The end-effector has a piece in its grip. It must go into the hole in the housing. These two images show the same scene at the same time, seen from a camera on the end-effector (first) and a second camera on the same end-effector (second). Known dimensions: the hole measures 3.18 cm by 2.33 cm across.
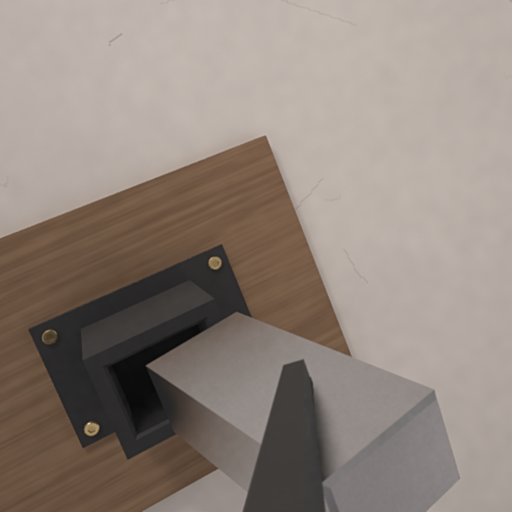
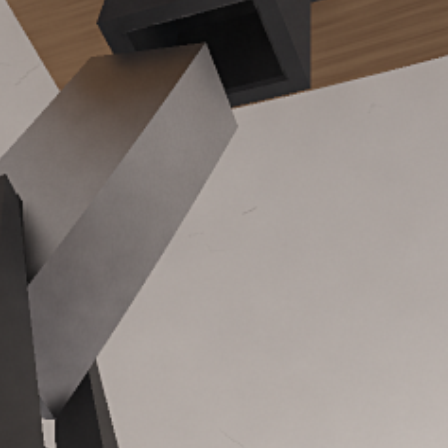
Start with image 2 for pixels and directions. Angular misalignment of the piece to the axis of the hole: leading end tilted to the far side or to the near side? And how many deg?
0.5° to the far side
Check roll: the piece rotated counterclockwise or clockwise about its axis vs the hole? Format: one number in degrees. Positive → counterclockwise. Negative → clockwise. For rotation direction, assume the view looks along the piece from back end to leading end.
0.5
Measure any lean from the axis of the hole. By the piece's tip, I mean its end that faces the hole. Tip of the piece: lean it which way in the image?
Left
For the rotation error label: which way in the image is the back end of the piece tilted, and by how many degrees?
Left, 15.9°
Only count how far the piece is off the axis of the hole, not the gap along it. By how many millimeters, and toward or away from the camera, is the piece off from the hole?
5 mm away from the camera.
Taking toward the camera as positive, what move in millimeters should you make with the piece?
5 mm
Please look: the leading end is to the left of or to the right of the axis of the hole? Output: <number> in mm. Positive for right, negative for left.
-8
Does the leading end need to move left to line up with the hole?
No
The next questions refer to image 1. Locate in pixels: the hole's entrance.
[172, 377]
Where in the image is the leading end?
[204, 369]
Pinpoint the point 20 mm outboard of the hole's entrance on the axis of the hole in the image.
[182, 396]
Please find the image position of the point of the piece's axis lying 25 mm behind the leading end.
[245, 393]
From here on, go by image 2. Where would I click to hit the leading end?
[165, 88]
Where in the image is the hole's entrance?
[205, 56]
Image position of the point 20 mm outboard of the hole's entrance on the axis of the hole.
[195, 112]
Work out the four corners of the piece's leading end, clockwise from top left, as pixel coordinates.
[99, 58], [204, 44], [233, 119], [130, 127]
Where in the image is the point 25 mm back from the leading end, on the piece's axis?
[117, 153]
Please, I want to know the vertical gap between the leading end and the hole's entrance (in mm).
8
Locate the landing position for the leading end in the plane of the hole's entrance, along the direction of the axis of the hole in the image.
[170, 66]
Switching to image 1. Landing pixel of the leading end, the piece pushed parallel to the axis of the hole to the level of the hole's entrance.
[199, 362]
